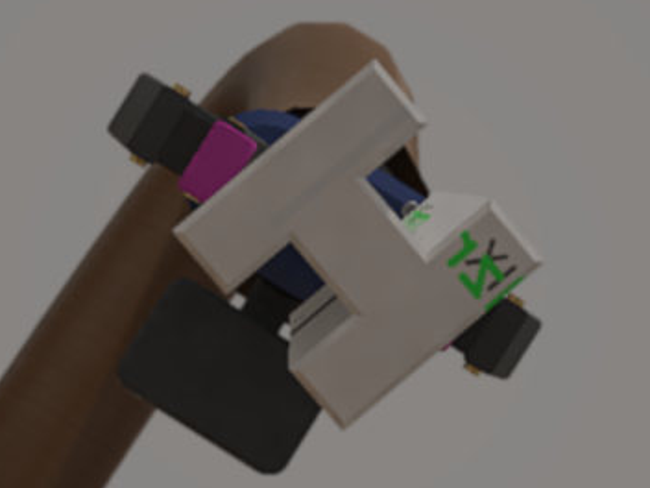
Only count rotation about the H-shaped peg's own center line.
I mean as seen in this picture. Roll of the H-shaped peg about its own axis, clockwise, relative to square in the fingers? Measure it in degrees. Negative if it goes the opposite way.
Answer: 17.7
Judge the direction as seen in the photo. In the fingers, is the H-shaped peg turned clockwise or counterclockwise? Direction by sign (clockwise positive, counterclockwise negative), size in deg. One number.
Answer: 17.7
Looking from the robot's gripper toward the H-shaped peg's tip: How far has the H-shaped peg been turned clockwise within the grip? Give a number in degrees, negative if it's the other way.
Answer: -17.7
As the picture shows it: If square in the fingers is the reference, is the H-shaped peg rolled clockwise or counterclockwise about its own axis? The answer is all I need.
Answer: clockwise
